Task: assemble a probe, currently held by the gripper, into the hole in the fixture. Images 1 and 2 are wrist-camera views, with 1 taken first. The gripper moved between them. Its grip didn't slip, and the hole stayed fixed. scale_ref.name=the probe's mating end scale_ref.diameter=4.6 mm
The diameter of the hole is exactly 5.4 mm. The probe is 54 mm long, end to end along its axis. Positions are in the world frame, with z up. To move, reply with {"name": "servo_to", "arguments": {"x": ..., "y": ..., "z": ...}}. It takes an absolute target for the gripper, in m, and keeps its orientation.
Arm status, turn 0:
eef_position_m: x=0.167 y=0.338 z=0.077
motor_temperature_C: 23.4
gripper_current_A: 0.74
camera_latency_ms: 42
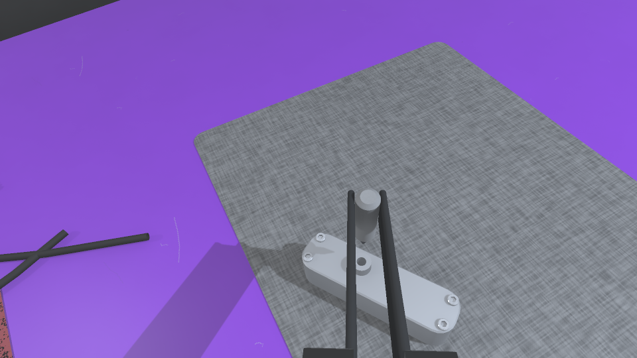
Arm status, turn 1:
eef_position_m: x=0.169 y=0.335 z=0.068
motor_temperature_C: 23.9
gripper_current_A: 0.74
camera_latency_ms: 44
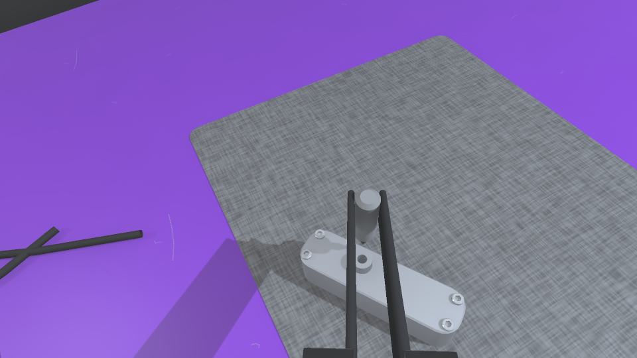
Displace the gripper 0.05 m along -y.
{"name": "servo_to", "arguments": {"x": 0.169, "y": 0.285, "z": 0.068}}

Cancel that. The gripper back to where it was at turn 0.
{"name": "servo_to", "arguments": {"x": 0.167, "y": 0.338, "z": 0.077}}
